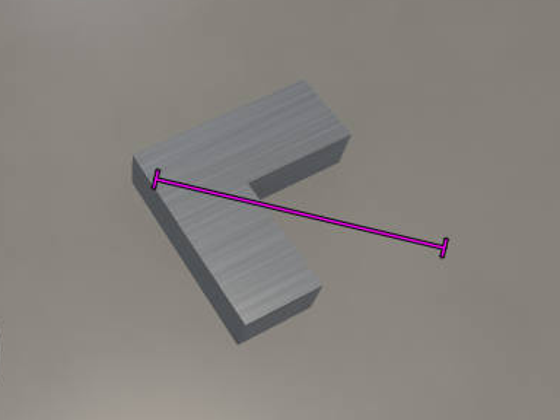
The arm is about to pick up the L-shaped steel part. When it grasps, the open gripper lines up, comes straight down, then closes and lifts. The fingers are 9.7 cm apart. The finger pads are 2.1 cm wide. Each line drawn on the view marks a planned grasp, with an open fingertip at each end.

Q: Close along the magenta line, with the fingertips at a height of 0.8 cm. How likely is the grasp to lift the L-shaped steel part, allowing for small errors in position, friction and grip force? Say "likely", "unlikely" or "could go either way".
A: unlikely
